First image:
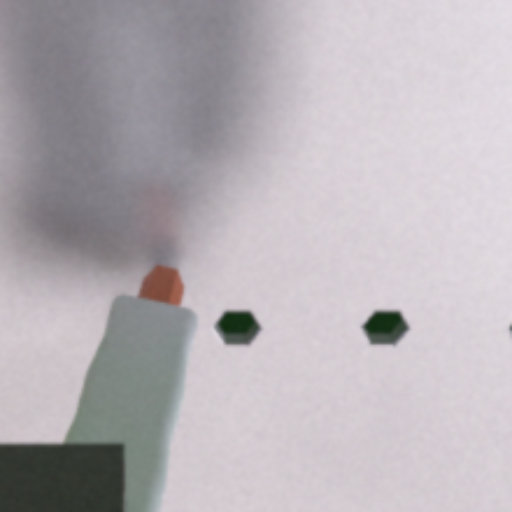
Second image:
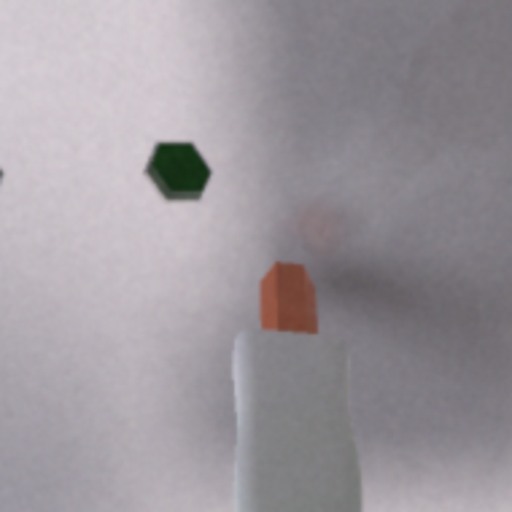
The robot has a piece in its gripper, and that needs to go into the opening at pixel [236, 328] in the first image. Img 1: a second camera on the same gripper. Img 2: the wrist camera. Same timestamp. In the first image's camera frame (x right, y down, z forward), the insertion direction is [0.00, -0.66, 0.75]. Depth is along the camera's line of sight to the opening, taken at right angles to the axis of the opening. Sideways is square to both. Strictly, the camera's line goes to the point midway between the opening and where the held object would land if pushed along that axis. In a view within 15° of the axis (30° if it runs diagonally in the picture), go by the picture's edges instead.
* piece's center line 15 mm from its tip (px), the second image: (293, 404)
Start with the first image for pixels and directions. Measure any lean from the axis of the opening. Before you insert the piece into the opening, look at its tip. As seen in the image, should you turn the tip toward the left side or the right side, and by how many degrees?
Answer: The left side, 6 degrees
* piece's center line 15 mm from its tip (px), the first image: (145, 349)
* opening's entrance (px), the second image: (178, 173)
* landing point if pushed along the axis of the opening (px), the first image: (164, 268)
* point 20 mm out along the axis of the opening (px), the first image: (247, 451)
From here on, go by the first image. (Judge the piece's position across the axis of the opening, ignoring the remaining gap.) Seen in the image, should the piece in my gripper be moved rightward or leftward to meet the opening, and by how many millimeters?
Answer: Rightward, 7.3 mm
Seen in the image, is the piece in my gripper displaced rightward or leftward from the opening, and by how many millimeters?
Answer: Leftward, 7.3 mm
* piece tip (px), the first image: (164, 282)
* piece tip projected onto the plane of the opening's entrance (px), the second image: (290, 269)
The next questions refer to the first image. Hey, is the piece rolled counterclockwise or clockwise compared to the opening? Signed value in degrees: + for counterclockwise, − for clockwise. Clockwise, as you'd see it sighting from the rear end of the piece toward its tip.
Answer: -10
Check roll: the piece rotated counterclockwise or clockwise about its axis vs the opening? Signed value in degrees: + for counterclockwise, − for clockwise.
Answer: -10
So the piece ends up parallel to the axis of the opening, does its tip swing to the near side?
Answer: yes
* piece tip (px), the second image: (287, 283)
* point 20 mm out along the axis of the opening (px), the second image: (127, 286)
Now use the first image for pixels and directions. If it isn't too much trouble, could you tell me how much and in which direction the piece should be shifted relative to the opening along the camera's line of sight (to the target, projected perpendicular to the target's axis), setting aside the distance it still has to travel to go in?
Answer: 7.8 mm away from the camera
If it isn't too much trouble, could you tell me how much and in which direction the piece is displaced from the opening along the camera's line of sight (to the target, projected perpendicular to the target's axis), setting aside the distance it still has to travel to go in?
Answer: 7.8 mm toward the camera
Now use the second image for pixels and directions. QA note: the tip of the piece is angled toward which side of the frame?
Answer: Left
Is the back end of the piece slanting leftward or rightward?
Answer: It slants rightward.
